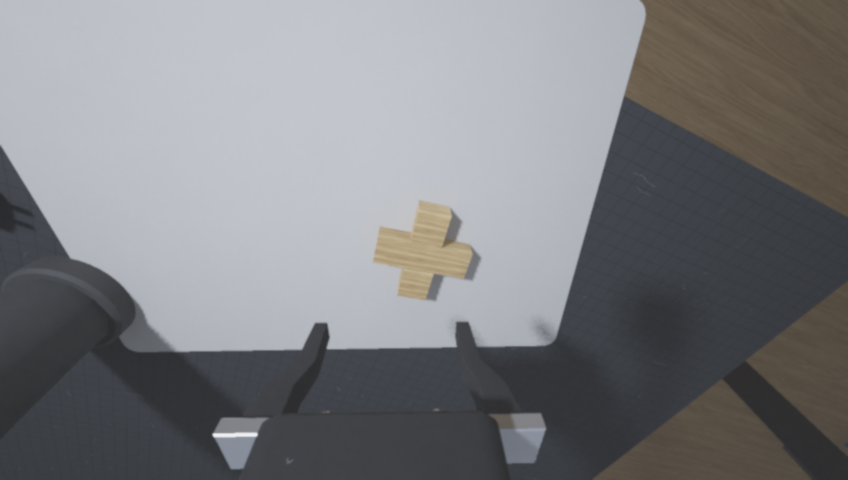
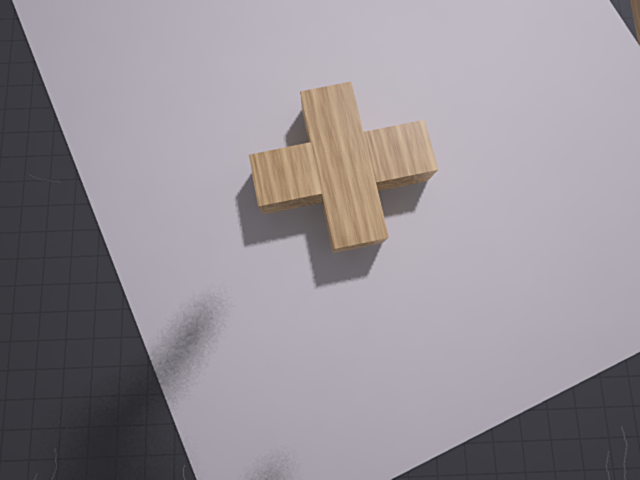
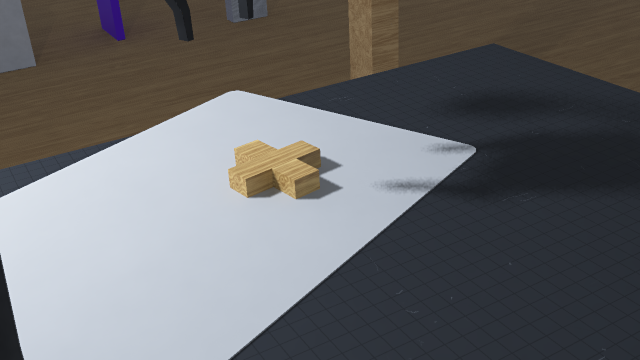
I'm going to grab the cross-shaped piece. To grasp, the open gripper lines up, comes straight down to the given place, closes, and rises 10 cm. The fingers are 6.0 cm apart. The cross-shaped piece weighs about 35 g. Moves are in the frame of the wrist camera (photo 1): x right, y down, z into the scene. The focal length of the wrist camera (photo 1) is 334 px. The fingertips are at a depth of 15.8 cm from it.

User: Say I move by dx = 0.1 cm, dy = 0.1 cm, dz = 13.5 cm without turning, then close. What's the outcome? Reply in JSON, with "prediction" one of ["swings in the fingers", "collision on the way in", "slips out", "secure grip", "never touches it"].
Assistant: {"prediction": "secure grip"}
